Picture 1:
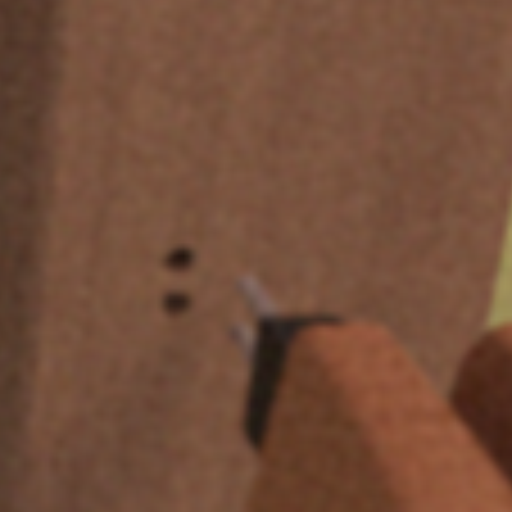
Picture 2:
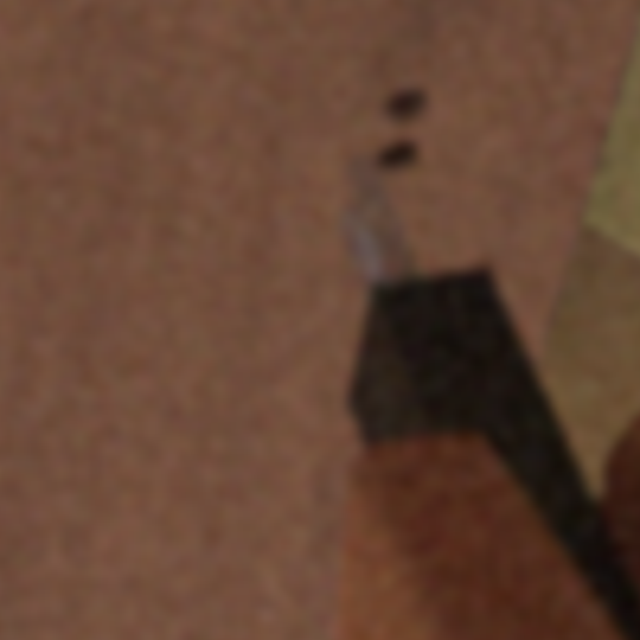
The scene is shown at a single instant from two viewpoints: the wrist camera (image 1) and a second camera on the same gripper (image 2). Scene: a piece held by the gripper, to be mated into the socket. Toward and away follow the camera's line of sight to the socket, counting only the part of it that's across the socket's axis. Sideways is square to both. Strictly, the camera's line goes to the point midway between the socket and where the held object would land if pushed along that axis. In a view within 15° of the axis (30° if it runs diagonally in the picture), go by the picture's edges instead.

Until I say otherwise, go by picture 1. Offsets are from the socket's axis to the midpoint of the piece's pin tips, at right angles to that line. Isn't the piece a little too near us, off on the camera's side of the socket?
No

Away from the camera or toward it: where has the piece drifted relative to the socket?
Away from it

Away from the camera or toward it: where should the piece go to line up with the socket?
Toward it

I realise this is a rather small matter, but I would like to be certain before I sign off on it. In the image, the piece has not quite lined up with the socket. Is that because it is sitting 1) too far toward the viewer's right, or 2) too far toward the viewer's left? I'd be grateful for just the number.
1

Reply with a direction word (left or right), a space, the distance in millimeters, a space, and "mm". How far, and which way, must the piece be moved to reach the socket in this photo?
left 1.8 mm

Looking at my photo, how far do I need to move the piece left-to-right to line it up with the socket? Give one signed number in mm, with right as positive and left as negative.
-1.8 mm
